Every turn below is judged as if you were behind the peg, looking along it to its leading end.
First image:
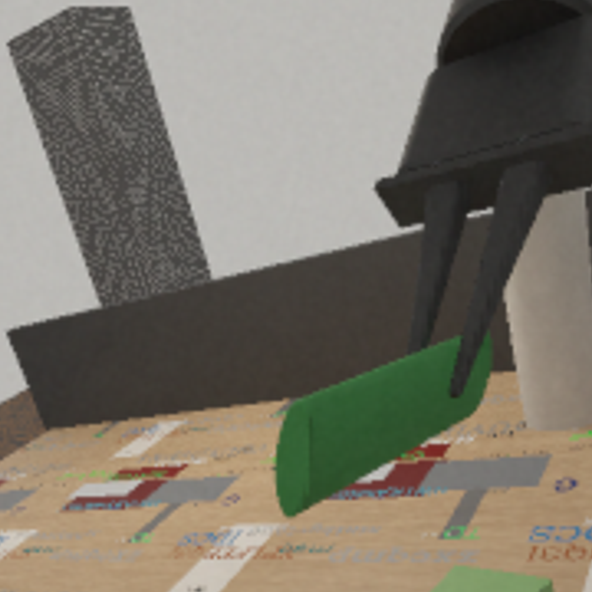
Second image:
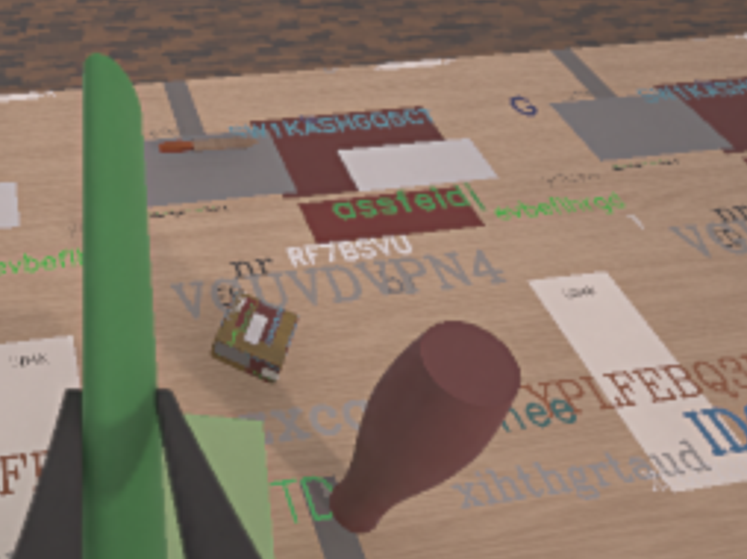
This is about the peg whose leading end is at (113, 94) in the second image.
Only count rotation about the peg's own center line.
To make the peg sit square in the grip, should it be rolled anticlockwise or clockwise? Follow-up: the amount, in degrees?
clockwise, 19°

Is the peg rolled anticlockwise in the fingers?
yes

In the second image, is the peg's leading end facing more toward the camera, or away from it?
away
